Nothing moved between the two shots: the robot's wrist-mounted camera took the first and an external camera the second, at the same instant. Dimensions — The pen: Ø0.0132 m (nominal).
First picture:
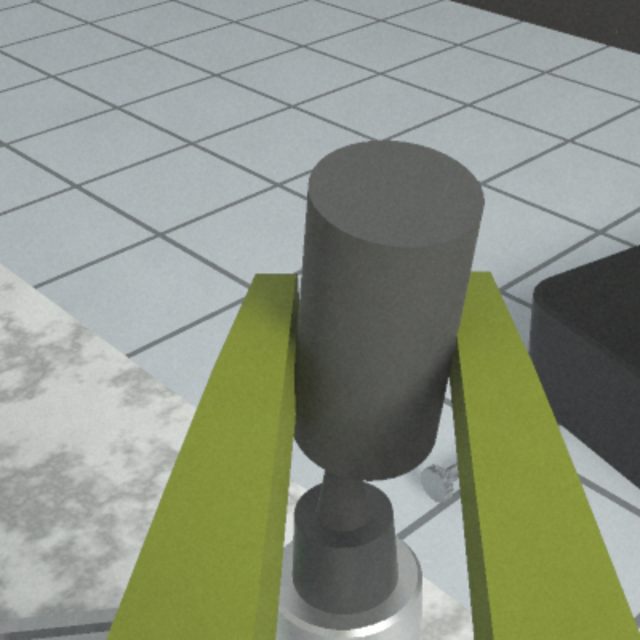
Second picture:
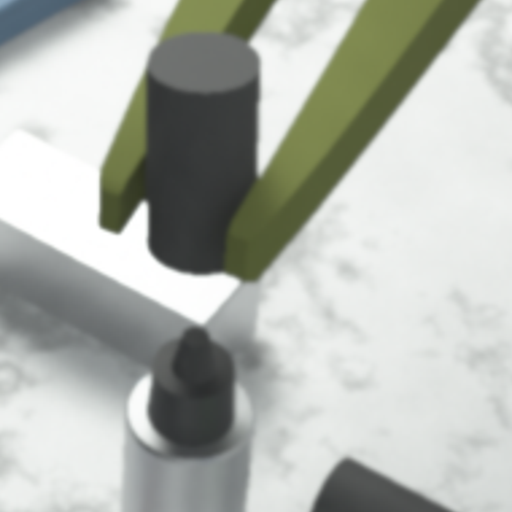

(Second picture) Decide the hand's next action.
Tilt the held marker cap's tail end 2° to the right and 11° toward the viewer, pivoting on its lower end. Move the held marker cap 6.9 mm toward the viewer. Then guide it straight on.
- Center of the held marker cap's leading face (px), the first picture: (364, 424)
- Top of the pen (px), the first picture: (342, 468)
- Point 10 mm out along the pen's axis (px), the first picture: (339, 399)
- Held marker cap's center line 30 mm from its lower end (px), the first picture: (395, 197)
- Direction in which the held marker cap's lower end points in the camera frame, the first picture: [-0.10, 0.75, 0.66]
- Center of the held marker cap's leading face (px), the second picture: (200, 246)
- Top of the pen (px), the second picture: (196, 336)
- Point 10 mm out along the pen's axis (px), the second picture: (199, 289)
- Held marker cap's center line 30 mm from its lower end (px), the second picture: (203, 66)
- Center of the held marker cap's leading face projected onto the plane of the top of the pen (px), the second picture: (196, 300)
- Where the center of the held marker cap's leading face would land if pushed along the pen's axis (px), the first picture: (365, 506)
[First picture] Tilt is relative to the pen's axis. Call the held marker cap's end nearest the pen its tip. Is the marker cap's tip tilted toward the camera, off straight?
No.
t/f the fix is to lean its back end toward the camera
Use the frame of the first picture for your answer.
false
